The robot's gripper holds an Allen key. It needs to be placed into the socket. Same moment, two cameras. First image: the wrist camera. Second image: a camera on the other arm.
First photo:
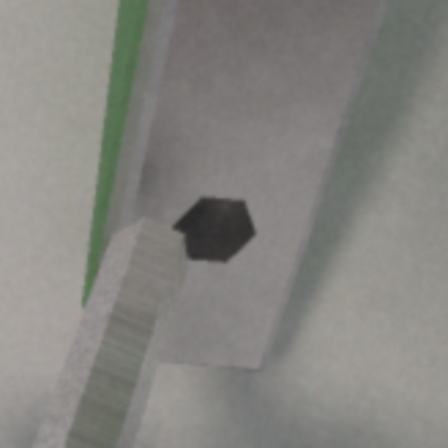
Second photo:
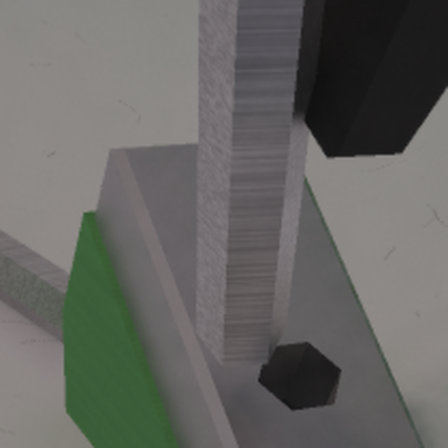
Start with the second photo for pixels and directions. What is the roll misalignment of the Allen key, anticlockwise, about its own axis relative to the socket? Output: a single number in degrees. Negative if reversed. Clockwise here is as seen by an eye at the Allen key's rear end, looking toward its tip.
-12
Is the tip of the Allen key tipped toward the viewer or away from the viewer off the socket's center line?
Away
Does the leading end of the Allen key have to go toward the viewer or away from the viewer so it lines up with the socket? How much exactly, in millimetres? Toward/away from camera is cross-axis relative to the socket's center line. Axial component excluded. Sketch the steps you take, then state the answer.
The second photo: tip at [241, 332], socket at [300, 375]
The first photo: tip at [151, 248], socket at [214, 230]
Let g be the gap along the axis, d the offset away from the second photo's camera, and s the offset to the right in the second photo
s ≈ -7.9 mm
In the second photo it looks 1.9 mm out along the axis: 0.63 g + 0.78 d + 0.02 s = 1.9
In the first photo it looks 0.4 mm out along the axis: 0.53 g - 0.45 d + 0.72 s = 0.4
Solving: g = 8.1 mm, d = -3.9 mm
So: Away, 3.9 mm
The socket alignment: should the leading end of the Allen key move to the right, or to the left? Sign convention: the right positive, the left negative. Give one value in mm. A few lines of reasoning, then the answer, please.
Tip at [241, 332], socket at [300, 375]
Gap along the axis ≈ 8.0 mm
Pushed straight in, it lands at [226, 374]
Its miss has a component of 69.3 px to the left
Scale that way ≈ 8.83 px/mm
Offset = 69.3 / 8.83 = 7.8 mm
So: 7.8
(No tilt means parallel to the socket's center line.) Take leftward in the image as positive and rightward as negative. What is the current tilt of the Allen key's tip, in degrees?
-6°
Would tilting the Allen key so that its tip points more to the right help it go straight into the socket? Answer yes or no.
no
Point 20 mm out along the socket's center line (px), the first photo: [232, 324]
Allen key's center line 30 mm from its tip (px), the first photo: [90, 427]
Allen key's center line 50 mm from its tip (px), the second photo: [258, 71]
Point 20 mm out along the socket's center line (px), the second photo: [345, 266]
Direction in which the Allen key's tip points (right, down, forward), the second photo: [-0.16, 0.35, 0.92]
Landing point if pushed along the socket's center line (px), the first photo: [147, 213]
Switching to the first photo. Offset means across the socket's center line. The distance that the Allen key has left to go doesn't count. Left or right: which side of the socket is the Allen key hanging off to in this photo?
left
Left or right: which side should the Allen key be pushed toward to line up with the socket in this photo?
right
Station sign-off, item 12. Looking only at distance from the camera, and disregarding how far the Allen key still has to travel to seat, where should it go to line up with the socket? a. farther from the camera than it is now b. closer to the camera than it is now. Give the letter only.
a
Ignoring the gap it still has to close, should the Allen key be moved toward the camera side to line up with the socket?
No
